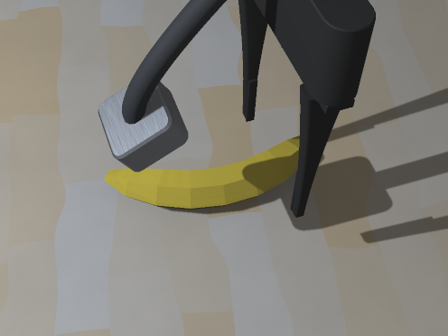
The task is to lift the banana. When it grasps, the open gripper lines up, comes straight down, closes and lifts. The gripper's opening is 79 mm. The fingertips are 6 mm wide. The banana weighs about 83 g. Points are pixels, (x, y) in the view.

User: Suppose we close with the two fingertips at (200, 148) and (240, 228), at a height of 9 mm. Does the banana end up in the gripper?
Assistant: Yes.
